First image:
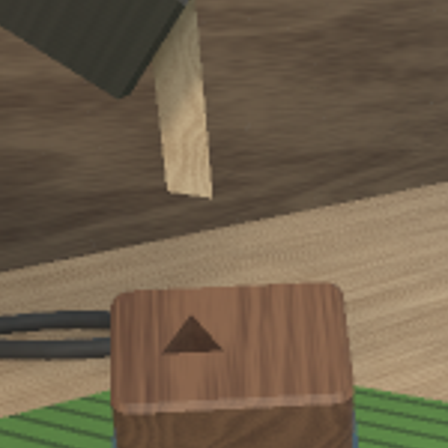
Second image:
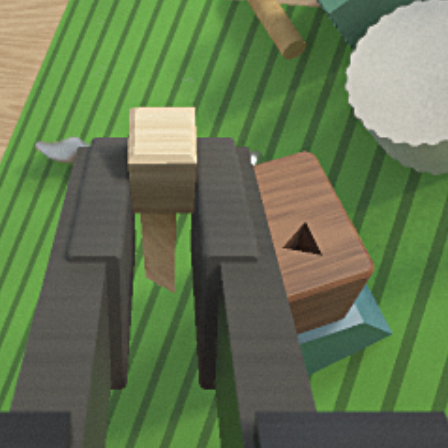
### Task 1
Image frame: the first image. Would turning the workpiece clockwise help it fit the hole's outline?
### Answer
No.

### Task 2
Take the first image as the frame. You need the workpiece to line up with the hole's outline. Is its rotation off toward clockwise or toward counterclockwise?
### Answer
It's off toward clockwise.

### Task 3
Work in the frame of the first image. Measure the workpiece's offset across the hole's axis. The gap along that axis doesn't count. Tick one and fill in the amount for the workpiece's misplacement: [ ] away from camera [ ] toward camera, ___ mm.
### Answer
Away from camera, 35 mm

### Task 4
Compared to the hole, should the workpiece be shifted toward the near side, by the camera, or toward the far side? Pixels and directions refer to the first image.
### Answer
Toward the near side, 35 mm.

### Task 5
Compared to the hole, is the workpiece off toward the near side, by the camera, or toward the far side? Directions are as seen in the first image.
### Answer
Toward the far side, 35 mm.

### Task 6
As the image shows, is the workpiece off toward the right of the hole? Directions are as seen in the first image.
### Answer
Yes

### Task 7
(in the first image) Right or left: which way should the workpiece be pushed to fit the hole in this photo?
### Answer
It should be pushed to the left.

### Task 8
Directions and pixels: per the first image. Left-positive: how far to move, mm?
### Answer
2 mm
